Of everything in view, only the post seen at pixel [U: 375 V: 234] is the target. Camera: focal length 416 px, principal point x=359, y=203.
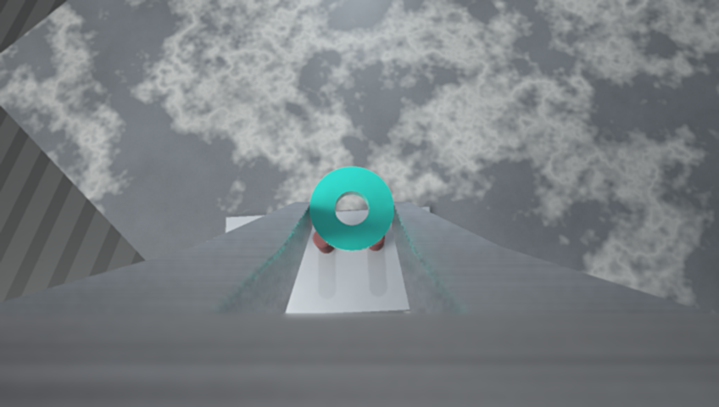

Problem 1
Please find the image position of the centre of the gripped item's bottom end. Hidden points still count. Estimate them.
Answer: x=351, y=210

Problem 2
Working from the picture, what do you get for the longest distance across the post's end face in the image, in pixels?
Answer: 15 px

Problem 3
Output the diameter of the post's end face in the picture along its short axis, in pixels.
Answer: 15 px

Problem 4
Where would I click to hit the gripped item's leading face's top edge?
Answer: x=352, y=171

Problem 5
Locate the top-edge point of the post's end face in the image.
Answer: x=375, y=227

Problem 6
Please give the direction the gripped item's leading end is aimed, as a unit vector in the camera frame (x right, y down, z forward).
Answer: [-0.02, 0.14, 0.99]

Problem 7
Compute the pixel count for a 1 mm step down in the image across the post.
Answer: 1.7

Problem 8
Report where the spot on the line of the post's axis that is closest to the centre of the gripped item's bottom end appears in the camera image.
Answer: x=376, y=185

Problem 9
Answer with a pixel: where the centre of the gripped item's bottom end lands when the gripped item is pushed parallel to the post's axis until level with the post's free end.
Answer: x=360, y=250

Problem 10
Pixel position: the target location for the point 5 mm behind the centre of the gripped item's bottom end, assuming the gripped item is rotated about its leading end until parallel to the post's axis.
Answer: x=351, y=207

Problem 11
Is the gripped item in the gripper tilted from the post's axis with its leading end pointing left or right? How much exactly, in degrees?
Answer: left, 3°

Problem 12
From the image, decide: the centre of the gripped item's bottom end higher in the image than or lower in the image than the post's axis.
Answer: lower

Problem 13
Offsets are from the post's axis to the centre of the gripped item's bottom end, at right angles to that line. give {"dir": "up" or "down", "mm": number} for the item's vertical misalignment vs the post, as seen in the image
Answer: {"dir": "down", "mm": 9}

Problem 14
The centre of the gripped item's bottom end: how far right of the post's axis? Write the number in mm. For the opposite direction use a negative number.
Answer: -9

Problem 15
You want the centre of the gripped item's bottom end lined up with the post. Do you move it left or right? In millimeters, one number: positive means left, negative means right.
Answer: -9
